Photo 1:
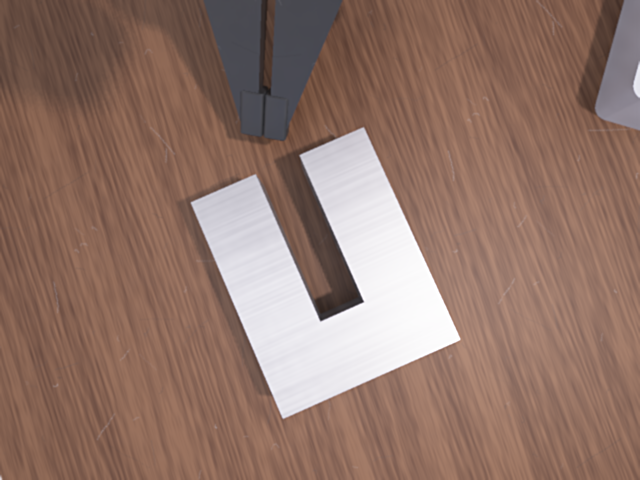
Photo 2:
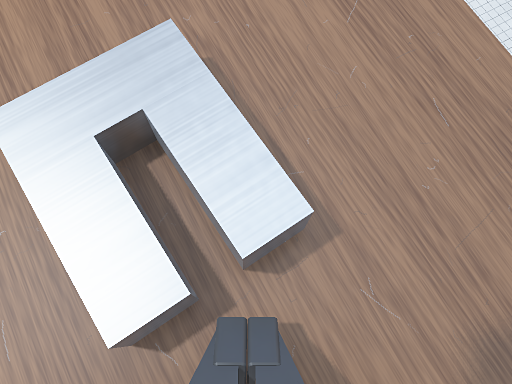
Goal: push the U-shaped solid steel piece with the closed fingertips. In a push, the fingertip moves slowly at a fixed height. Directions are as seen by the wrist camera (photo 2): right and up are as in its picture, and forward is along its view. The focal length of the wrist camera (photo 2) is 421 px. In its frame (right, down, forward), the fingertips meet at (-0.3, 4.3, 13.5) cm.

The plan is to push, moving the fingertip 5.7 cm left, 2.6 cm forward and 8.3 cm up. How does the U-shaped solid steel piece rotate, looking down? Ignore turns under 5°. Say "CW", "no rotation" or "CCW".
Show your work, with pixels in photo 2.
The push goes from (247, 327) to (99, 89).
In photo 2, it goes mostly up.
The center of mass is at (147, 168).
The push's line passes through the center of mass.
Pushing up, through the center of mass, slides it with almost no turn.
Answer: no rotation
